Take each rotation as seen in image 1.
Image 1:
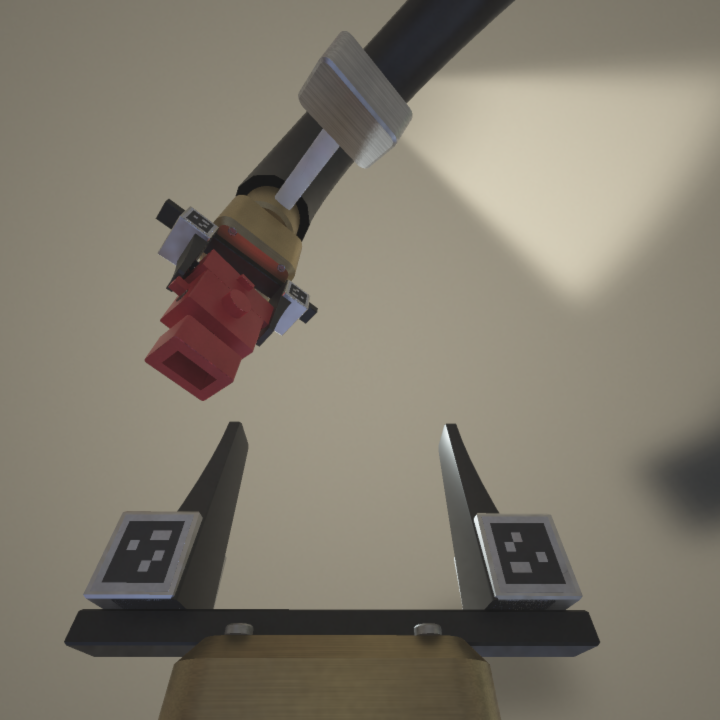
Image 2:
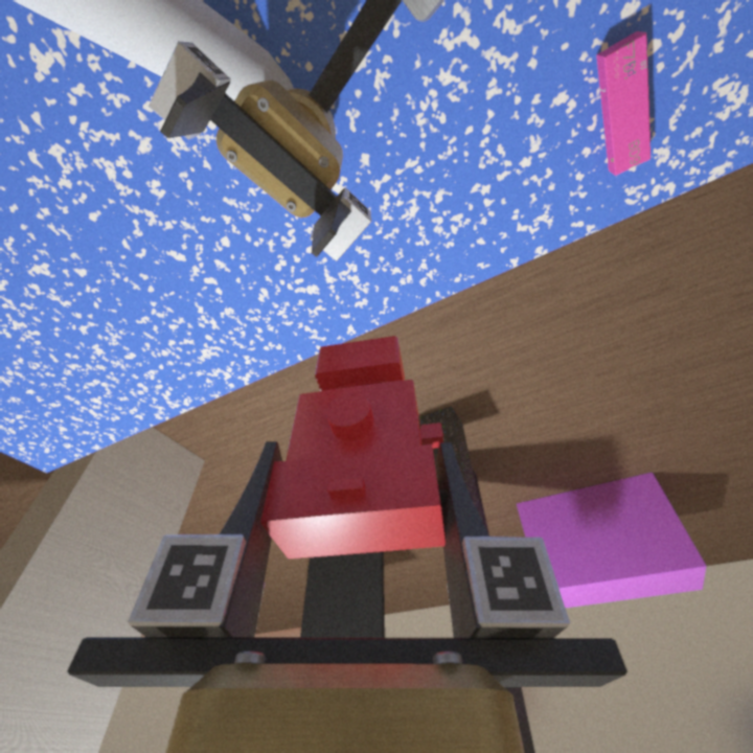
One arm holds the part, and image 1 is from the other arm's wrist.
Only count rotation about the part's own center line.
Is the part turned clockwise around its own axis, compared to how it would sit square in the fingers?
yes
